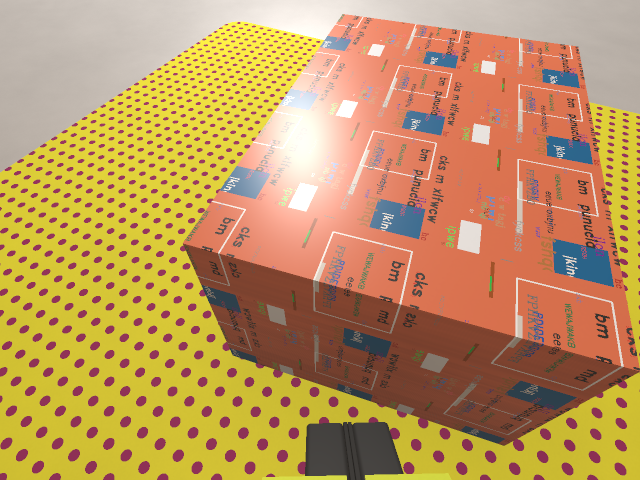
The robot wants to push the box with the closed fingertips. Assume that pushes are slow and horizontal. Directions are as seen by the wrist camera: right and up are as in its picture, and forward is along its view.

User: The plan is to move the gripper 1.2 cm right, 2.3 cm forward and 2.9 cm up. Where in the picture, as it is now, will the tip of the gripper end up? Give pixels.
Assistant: [372, 332]

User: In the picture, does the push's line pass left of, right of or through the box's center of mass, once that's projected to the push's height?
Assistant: Through it

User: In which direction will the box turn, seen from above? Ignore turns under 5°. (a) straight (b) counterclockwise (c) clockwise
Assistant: a

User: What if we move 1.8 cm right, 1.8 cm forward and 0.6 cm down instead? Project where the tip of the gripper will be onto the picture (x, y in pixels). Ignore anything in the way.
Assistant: [392, 428]

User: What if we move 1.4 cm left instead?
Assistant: [303, 435]

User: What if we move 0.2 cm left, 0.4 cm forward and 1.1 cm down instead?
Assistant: [340, 463]

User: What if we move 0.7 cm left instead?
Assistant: [326, 435]

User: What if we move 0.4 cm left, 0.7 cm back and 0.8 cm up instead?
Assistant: [335, 423]
